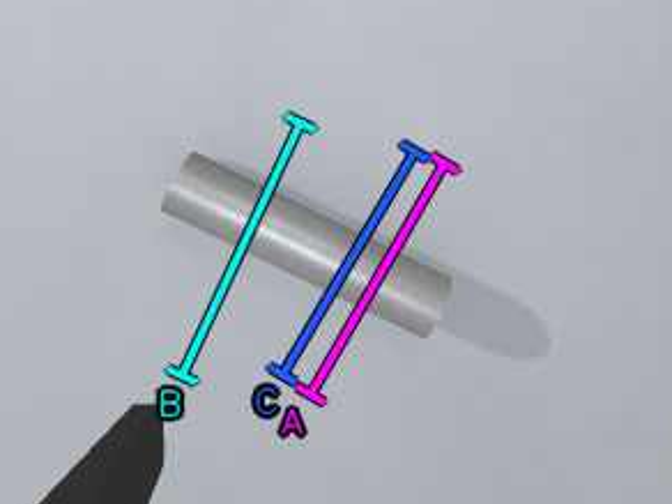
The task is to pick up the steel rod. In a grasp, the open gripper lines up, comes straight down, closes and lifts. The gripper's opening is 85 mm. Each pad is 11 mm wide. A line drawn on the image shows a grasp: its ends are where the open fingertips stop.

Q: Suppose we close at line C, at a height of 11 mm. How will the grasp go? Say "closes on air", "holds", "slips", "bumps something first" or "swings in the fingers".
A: holds
